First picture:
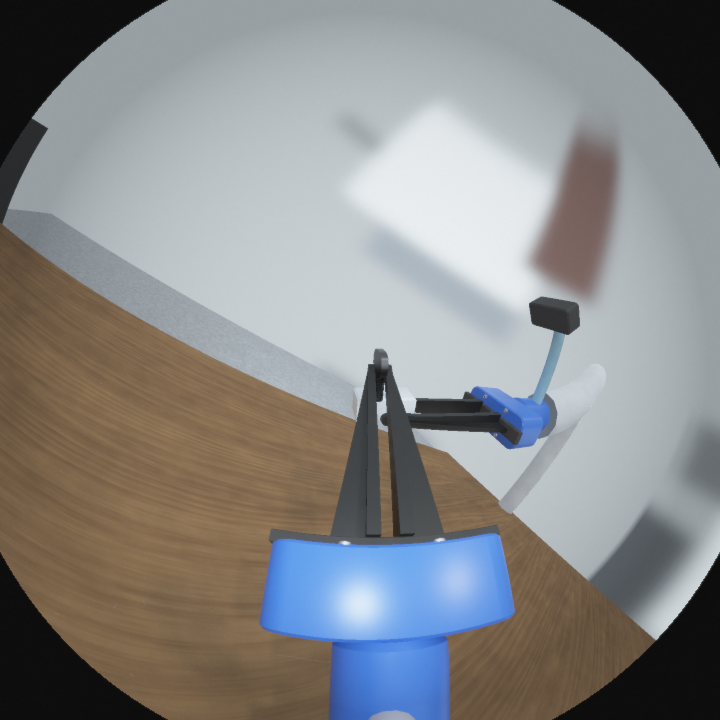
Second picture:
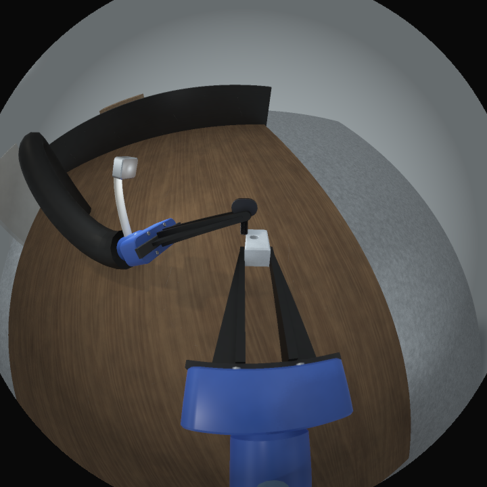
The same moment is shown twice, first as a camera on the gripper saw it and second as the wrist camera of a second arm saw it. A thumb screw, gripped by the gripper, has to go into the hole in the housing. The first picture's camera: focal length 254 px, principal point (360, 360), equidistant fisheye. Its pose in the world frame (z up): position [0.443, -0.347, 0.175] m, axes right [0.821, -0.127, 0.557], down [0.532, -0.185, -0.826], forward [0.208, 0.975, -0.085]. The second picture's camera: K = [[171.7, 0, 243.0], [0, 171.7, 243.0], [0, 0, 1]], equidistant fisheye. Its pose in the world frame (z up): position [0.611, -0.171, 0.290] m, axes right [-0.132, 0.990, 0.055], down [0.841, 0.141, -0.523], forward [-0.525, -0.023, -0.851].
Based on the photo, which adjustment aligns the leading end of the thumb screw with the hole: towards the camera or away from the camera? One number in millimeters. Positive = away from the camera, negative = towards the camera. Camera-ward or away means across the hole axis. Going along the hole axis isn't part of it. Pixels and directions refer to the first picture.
12.2

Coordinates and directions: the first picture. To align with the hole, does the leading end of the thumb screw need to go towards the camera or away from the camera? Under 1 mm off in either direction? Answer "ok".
Away

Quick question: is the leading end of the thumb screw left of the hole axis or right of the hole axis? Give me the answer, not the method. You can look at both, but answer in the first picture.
Left

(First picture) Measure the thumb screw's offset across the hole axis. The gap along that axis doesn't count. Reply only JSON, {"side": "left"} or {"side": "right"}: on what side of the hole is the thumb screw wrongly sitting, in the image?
{"side": "left"}
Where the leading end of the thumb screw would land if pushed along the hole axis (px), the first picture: (377, 400)

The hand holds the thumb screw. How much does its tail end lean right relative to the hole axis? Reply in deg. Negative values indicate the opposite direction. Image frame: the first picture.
-1.2
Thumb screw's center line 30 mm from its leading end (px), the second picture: (244, 205)
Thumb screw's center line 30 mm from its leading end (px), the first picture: (380, 360)
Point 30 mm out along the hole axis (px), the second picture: (255, 208)
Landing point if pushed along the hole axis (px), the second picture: (244, 233)
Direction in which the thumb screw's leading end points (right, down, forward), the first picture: [-0.05, 0.96, 0.28]
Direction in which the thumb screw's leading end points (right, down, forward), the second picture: [-0.01, 0.90, 0.44]
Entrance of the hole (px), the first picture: (383, 394)
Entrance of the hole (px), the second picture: (254, 237)
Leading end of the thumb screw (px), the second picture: (244, 233)
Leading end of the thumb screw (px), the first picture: (377, 400)
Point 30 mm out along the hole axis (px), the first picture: (387, 356)

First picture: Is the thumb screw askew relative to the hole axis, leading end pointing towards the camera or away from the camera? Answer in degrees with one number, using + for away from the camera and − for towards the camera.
0.0

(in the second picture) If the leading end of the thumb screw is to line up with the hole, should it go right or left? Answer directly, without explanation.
Right

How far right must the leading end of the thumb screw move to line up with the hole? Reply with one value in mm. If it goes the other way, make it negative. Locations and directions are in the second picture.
10.5
